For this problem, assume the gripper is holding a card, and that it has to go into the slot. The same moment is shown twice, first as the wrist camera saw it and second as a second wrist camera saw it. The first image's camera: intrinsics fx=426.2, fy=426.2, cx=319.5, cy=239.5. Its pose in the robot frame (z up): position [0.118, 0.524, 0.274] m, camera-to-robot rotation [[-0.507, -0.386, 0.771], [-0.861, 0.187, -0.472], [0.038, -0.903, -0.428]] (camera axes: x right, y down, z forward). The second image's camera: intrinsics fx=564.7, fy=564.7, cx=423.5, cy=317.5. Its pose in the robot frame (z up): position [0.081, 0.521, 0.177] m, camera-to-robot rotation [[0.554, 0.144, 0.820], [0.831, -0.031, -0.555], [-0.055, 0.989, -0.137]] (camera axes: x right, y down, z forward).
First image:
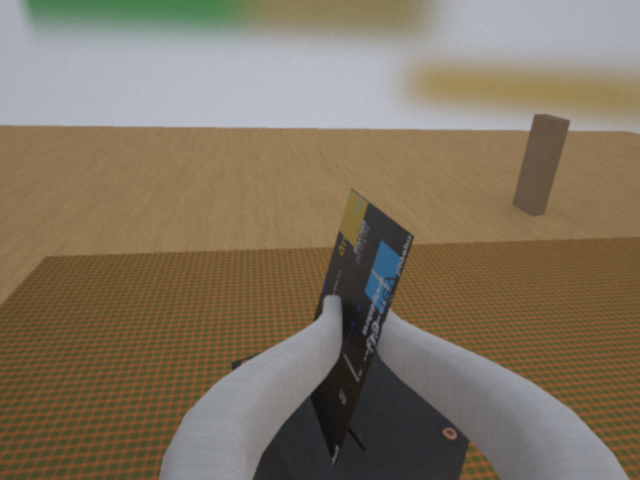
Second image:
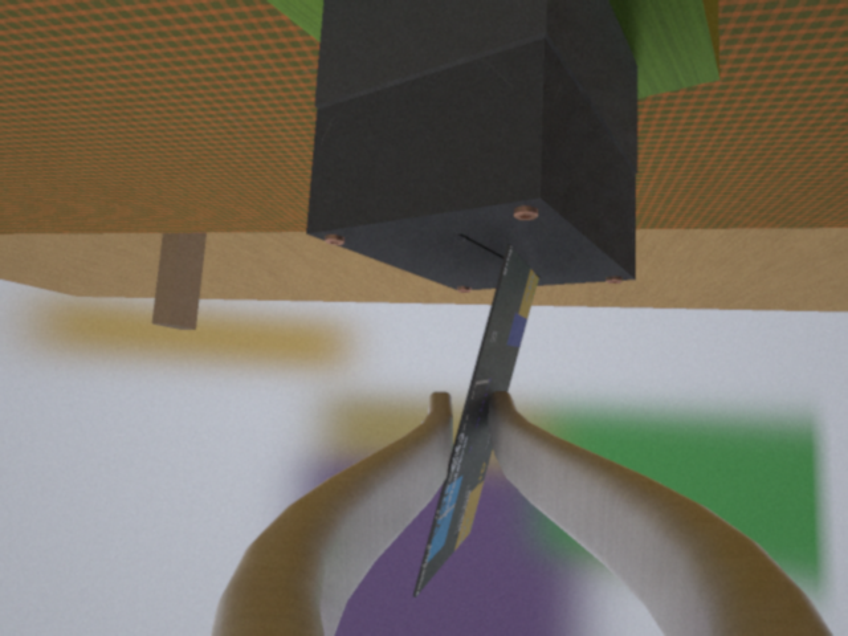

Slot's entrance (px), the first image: (327, 400)
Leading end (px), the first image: (315, 409)
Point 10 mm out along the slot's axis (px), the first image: (328, 382)
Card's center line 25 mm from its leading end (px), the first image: (331, 357)
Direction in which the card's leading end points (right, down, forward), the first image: [-0.25, 0.92, 0.29]
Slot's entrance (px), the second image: (504, 258)
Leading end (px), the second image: (525, 263)
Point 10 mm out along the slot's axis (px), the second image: (503, 291)
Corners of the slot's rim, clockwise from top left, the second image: (458, 234), (463, 234), (540, 276), (536, 277)
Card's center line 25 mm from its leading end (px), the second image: (502, 350)
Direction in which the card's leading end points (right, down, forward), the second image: [0.26, -0.97, -0.01]
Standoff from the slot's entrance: 3.3 mm
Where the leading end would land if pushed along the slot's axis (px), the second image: (526, 252)
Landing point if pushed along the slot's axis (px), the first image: (314, 415)

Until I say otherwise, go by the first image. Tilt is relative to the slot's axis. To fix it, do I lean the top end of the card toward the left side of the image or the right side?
Left side

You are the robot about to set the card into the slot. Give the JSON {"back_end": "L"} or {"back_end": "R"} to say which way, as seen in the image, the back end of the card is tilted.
{"back_end": "R"}

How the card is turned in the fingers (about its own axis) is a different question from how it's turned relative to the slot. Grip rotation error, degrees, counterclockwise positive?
+17°

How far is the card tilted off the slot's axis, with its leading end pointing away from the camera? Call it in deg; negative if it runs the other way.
-8

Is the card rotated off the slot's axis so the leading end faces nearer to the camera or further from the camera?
Nearer

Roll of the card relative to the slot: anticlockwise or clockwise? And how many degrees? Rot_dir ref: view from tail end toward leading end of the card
15 deg clockwise

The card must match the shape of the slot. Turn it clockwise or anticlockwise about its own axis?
Anticlockwise

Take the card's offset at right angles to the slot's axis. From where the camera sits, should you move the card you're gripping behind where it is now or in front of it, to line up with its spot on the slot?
Behind

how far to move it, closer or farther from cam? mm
farther, 8.6 mm

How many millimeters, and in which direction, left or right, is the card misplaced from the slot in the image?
4.9 mm, left

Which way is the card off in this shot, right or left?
It's off to the left.

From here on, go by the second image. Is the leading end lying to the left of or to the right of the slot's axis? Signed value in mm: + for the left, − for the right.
-6.0
